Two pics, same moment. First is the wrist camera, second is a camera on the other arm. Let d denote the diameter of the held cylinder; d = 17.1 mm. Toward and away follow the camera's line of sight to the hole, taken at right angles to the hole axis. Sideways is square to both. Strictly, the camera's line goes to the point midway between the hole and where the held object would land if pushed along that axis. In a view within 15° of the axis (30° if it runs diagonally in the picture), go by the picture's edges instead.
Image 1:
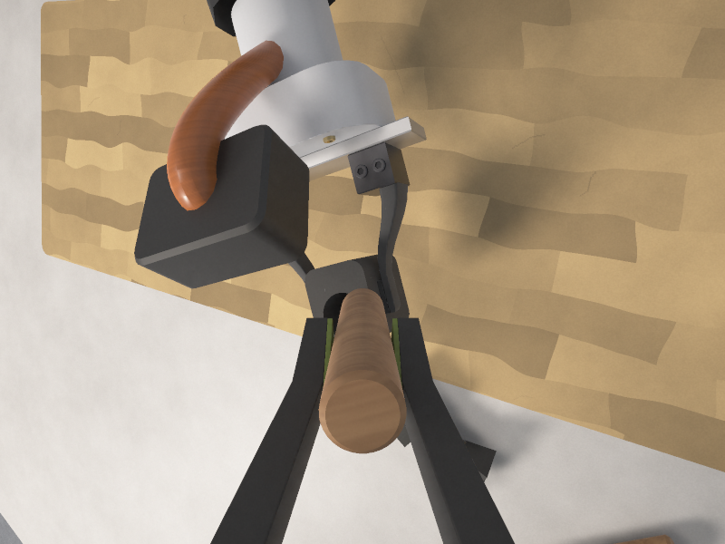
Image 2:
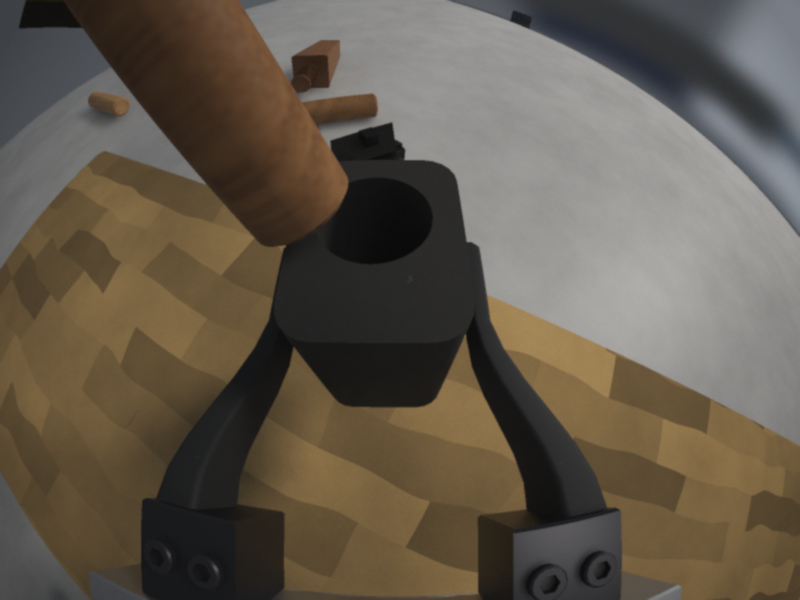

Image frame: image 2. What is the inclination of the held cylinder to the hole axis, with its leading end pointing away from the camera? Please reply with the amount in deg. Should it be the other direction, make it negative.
-12
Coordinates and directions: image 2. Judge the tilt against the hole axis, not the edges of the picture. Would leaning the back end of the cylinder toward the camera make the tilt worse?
No
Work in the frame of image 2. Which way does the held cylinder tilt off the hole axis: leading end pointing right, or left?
right
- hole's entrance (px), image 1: [343, 315]
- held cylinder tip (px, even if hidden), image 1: [362, 308]
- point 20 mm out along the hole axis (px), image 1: [321, 325]
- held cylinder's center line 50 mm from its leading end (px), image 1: [362, 343]
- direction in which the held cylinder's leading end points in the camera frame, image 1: [0.00, -0.12, 0.99]
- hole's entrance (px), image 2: [373, 215]
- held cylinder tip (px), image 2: [304, 210]
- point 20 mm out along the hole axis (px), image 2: [365, 109]
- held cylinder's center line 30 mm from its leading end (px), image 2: [188, 52]
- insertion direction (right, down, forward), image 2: [0.00, 0.48, 0.88]
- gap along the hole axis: 0.33 cm
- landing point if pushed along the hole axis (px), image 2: [308, 224]
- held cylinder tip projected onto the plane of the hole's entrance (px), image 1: [365, 307]
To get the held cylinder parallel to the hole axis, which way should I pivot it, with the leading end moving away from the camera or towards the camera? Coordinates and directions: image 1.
towards
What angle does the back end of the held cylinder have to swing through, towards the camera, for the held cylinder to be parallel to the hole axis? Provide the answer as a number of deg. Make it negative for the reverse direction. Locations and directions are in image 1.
-20
